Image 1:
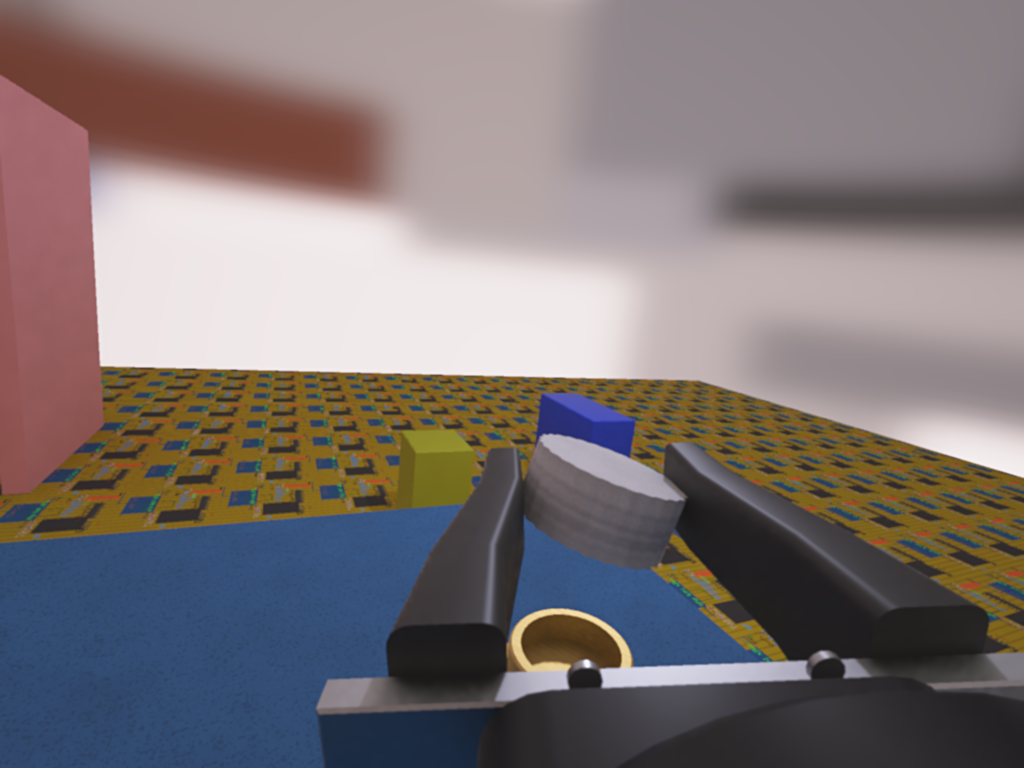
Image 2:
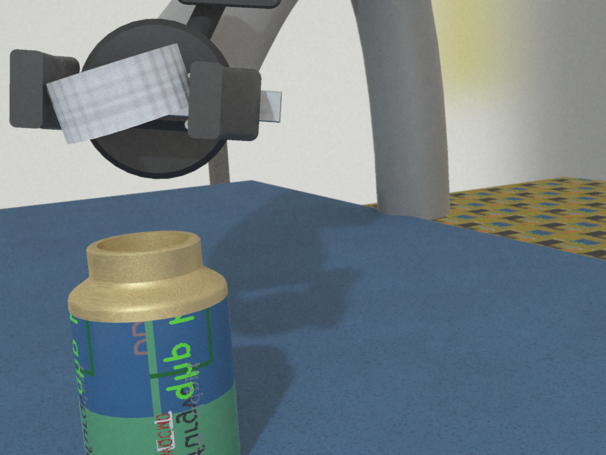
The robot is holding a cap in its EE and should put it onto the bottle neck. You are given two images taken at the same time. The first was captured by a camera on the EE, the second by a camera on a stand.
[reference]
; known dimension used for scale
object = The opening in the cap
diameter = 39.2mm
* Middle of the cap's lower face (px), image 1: (587, 526)
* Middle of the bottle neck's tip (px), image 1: (570, 646)
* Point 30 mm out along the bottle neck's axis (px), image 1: (584, 556)
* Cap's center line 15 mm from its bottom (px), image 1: (606, 478)
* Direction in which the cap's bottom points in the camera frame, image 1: [-0.34, 0.93, 0.12]
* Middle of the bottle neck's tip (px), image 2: (143, 241)
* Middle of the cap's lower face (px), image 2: (132, 122)
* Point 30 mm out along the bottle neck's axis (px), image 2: (135, 151)
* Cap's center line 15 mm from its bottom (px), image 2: (116, 77)
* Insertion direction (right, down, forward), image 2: [0.06, 0.98, 0.18]
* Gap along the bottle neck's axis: 39.4 mm
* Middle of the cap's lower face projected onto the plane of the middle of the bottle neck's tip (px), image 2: (144, 241)
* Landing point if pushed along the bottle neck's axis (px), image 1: (570, 646)
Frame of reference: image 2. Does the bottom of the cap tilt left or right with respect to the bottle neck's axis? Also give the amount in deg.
Right, 14°
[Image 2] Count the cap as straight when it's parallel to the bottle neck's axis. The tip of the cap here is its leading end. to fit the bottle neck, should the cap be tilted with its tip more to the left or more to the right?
left
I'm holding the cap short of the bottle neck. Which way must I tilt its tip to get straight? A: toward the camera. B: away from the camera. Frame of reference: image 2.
A
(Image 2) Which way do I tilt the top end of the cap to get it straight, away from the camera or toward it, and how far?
Away from the camera, 2 degrees
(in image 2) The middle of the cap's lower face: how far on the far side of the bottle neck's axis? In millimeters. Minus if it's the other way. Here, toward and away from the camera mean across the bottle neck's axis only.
-0.2
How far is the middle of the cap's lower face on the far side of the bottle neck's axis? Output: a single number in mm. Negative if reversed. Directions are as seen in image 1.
+0.1
